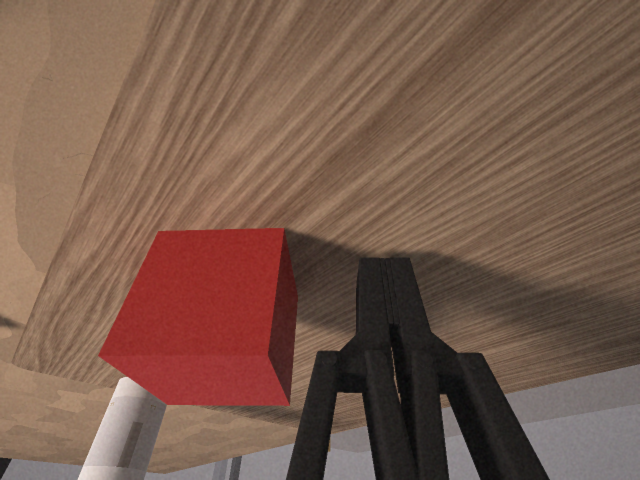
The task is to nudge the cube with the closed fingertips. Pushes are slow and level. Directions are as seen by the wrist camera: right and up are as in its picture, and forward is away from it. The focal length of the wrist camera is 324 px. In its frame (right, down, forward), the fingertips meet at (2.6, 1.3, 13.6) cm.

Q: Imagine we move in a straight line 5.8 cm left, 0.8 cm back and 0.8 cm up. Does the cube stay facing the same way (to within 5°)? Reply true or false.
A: false

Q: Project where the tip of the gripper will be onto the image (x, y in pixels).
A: (239, 252)

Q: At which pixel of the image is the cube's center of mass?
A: (224, 318)

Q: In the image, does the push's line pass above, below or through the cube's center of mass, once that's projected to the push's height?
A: Above it

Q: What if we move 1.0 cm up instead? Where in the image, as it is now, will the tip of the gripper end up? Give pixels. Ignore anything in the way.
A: (381, 247)

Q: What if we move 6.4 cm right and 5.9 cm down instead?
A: (533, 412)
